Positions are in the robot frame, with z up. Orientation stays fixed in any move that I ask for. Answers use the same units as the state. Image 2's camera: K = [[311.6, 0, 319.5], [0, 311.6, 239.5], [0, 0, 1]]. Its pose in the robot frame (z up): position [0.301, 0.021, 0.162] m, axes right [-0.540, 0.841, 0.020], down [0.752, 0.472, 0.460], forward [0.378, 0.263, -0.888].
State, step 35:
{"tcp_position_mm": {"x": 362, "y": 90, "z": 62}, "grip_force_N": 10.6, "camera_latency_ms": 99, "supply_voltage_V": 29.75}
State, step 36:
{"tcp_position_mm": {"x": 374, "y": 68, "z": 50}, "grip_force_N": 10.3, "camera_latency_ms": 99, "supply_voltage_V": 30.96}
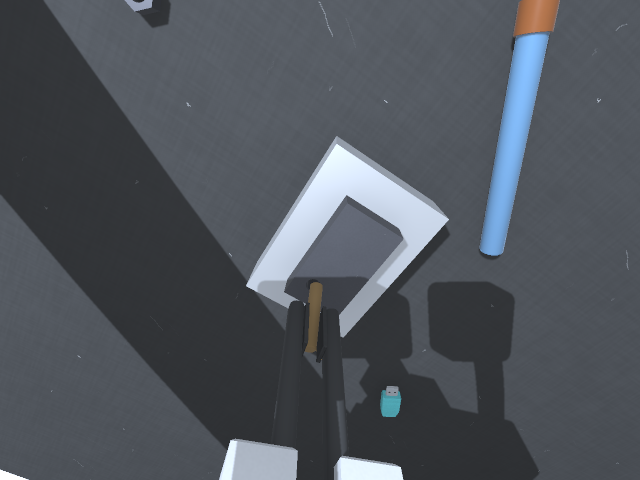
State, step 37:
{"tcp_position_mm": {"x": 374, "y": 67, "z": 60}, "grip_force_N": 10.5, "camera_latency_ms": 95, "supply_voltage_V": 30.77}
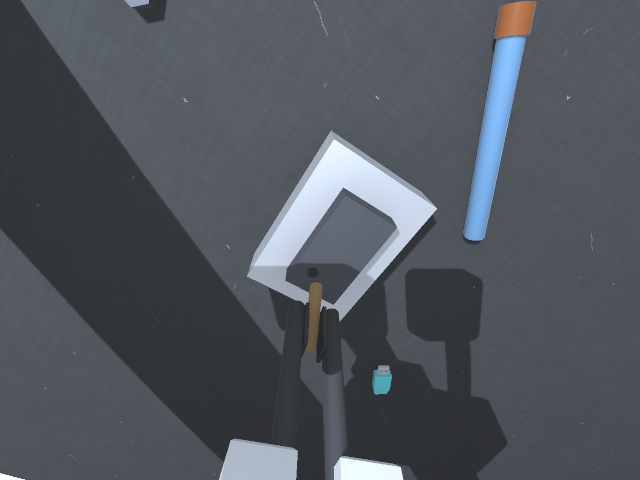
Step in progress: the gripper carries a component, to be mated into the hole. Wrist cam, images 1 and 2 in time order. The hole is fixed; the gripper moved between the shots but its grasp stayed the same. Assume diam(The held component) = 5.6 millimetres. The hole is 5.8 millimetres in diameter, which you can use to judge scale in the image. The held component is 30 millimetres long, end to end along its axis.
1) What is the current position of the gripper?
{"x": 374, "y": 67, "z": 60}

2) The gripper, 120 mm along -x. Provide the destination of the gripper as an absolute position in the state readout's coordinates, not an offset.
{"x": 254, "y": 67, "z": 60}
